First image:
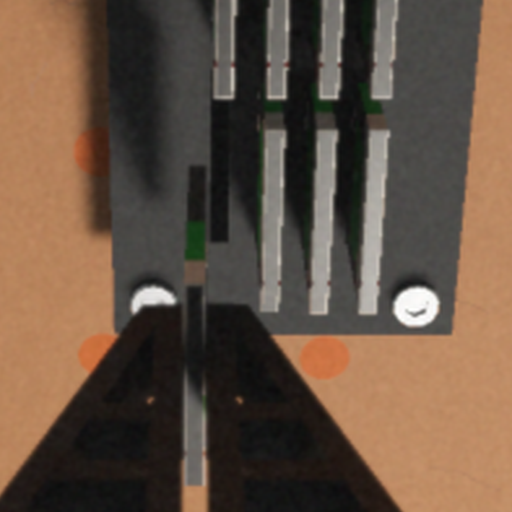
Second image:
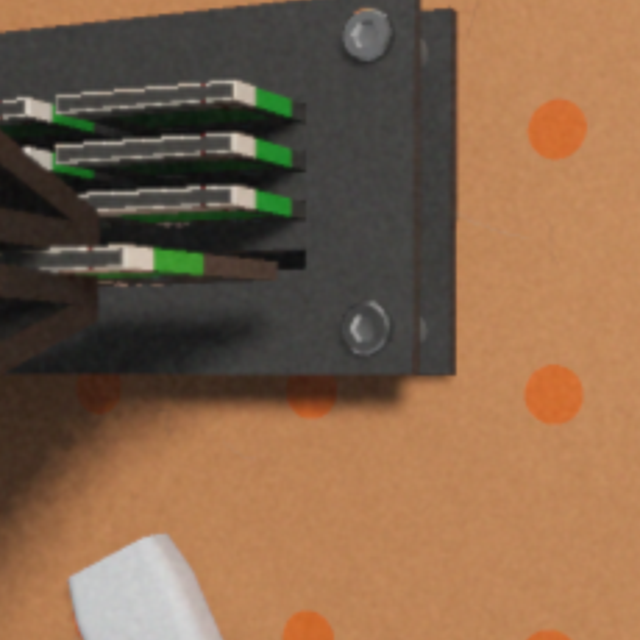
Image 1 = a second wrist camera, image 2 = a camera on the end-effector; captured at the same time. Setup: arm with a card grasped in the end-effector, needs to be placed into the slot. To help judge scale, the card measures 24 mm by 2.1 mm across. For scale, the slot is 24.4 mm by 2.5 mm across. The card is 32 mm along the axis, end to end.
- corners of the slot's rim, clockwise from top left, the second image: [133, 254], [306, 248], [305, 269], [133, 274]
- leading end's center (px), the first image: [197, 257]
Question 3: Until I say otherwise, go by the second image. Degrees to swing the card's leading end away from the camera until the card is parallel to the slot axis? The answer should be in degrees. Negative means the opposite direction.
2
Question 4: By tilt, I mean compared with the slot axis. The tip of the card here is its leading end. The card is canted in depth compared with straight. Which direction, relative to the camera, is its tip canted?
Toward the camera
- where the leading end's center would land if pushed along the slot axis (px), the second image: [253, 283]
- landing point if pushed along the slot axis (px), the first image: [197, 194]
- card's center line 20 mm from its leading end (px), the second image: [90, 267]
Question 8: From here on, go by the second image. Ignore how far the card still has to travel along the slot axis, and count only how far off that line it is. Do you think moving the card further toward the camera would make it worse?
Yes
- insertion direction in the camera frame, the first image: [0.00, -0.48, 0.88]
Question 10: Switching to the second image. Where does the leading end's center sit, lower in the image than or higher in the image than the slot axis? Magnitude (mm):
2 mm lower
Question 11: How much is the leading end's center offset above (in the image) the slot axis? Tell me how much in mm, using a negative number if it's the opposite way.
-2
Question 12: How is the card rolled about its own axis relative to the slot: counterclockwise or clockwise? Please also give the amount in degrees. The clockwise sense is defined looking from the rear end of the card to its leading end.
0 degrees
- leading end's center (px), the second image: [185, 275]
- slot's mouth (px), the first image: [219, 158]
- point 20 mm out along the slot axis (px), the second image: [138, 250]
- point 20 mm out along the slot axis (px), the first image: [222, 227]
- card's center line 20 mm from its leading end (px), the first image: [195, 334]
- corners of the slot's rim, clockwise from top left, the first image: [211, 68], [231, 68], [228, 243], [209, 243]
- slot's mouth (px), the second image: [217, 261]
